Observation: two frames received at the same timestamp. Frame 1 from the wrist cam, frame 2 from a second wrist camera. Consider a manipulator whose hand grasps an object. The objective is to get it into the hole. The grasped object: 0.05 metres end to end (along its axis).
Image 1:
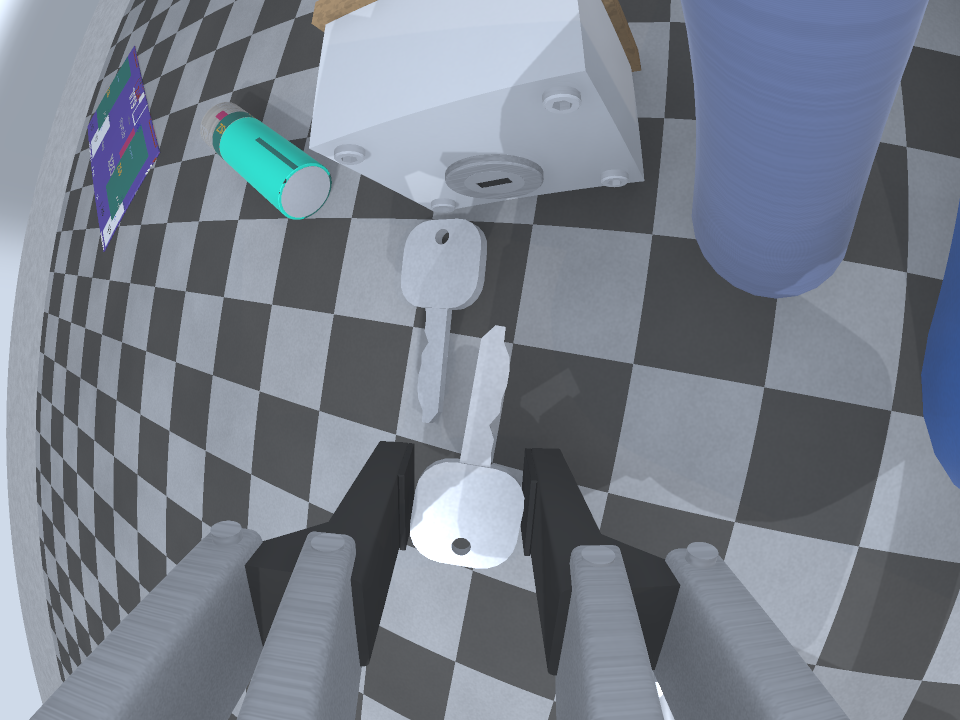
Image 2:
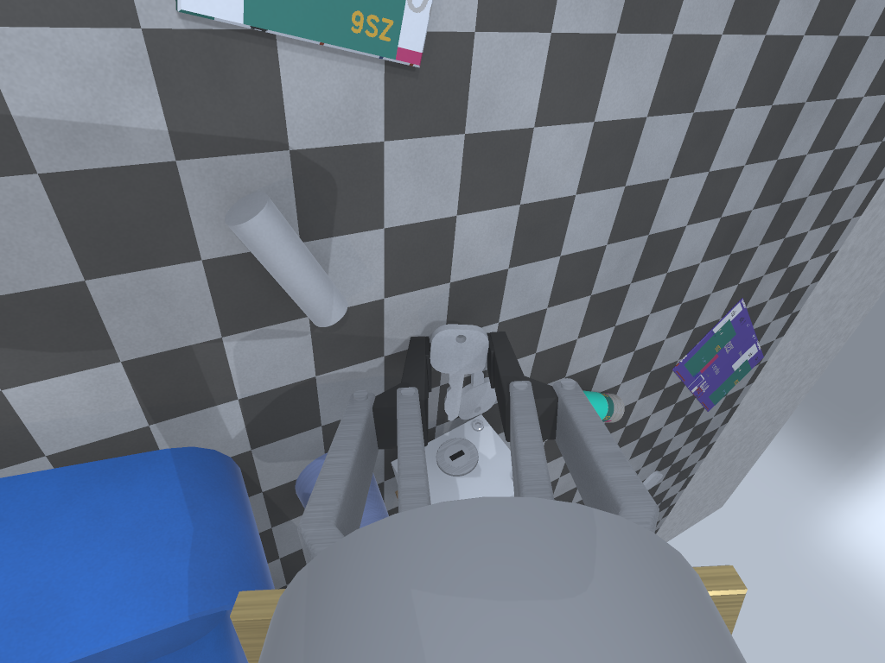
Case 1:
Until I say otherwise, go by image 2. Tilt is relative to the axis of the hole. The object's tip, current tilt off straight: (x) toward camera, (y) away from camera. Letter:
x

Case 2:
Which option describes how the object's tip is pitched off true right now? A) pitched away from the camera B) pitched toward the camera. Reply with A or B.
B

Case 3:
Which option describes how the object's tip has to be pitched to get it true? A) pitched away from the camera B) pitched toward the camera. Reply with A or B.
A

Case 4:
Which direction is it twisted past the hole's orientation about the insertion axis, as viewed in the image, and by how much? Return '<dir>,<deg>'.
clockwise,28

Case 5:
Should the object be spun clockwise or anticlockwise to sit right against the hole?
anticlockwise

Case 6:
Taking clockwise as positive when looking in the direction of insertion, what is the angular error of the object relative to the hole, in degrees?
28°

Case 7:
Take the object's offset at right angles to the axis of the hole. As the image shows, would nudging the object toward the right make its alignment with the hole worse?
No

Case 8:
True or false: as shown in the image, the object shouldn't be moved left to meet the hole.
True

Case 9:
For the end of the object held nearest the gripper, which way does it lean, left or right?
right
